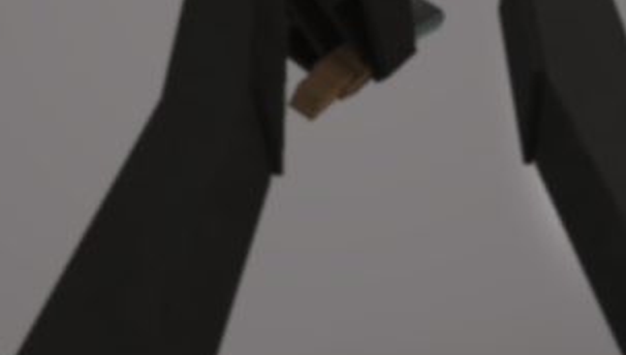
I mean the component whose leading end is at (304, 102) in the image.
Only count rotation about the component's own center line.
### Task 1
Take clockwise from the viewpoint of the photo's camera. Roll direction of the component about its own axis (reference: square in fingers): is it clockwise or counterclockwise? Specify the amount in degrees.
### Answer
Counterclockwise, 32 deg
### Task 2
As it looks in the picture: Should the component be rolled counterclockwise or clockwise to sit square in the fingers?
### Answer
Clockwise
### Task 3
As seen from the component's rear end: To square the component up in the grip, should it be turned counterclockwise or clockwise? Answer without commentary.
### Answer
Counterclockwise
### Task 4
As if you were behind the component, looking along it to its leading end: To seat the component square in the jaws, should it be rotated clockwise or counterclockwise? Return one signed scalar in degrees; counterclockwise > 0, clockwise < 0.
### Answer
32
